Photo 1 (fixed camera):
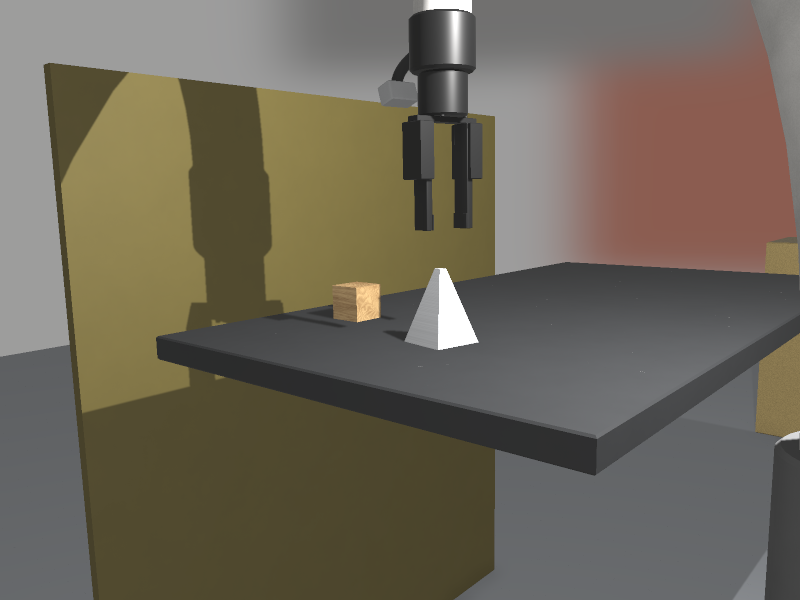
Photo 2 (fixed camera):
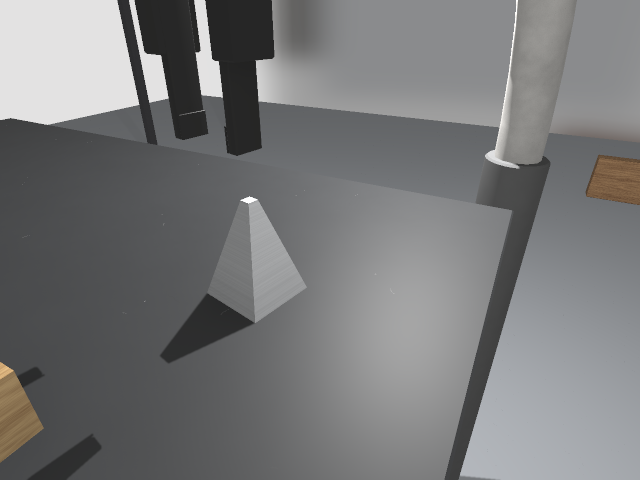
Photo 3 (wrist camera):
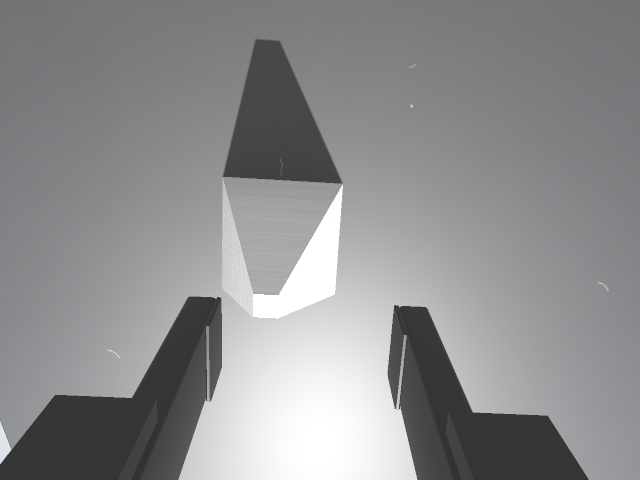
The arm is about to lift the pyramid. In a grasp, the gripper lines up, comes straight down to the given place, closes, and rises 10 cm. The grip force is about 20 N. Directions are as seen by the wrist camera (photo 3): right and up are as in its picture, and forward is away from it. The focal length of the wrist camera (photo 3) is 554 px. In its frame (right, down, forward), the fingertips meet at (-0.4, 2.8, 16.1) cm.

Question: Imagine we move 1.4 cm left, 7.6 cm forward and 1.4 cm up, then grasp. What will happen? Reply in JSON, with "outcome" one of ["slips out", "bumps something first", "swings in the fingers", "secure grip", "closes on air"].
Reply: {"outcome": "secure grip"}

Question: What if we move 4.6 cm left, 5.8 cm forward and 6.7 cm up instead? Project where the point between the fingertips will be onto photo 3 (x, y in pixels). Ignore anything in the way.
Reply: (194, 142)

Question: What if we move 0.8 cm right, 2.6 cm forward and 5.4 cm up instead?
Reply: (332, 163)
